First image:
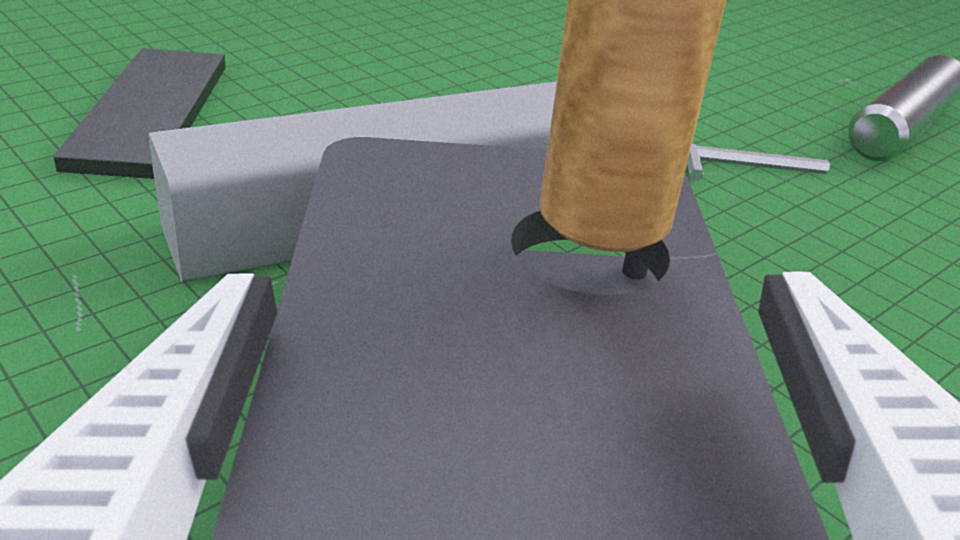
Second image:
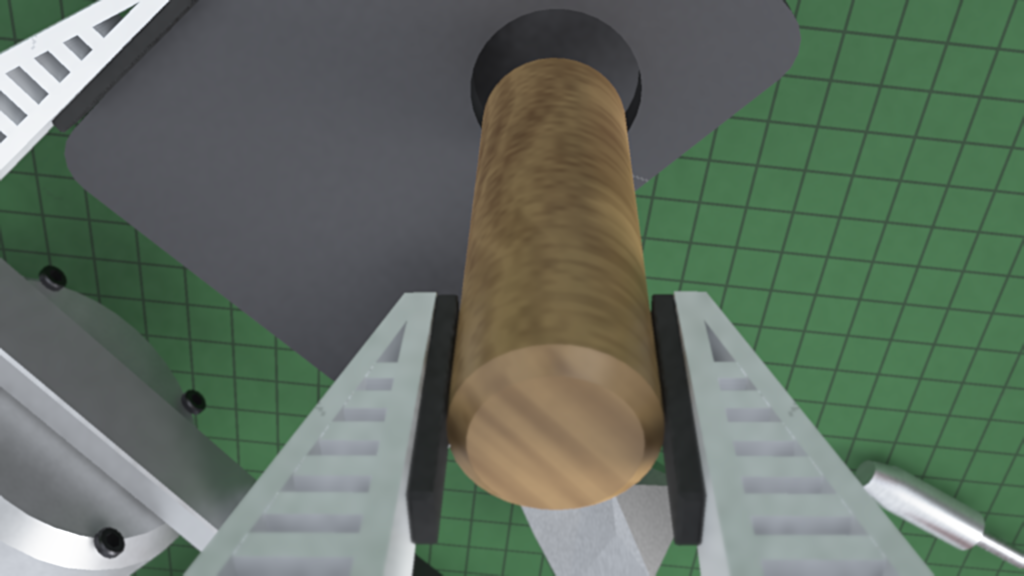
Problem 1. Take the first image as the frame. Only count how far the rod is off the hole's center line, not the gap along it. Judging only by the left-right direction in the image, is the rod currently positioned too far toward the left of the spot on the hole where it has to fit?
No
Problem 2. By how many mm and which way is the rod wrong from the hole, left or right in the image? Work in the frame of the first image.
1 mm right
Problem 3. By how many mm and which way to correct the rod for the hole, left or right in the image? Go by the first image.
1 mm left
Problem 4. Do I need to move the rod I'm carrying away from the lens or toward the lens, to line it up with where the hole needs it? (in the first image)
I need to move it away from the lens.
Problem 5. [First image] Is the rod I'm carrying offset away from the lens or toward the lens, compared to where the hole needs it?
It's offset toward the lens.
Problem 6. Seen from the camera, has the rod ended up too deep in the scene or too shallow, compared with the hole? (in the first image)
Too shallow
